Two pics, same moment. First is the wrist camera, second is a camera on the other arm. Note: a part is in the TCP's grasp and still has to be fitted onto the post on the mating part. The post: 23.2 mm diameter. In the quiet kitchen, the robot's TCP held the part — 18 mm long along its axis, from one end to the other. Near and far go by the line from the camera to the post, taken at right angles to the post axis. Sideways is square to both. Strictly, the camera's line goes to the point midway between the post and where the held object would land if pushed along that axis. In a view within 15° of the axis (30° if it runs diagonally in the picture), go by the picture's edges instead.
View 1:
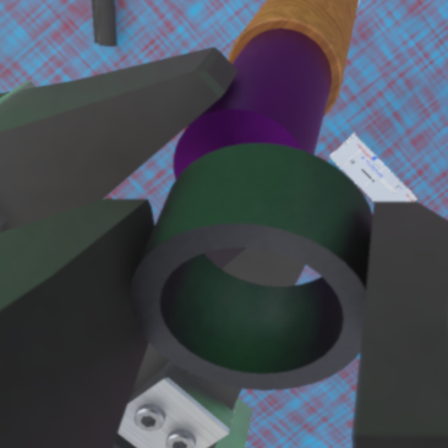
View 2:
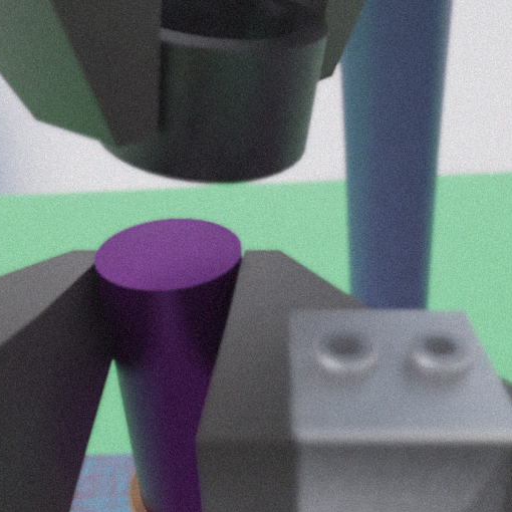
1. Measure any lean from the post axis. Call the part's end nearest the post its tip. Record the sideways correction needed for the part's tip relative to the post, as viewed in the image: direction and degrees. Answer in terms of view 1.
Right, 3.9°

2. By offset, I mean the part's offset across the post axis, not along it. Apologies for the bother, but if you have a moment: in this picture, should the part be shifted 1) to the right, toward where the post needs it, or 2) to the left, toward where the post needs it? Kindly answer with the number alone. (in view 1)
2

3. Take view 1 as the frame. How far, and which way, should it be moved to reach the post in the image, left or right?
7.8 mm left

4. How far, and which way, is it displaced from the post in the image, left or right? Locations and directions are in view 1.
7.8 mm right

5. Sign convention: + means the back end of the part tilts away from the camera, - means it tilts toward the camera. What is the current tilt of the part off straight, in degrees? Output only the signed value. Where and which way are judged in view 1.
+9.8
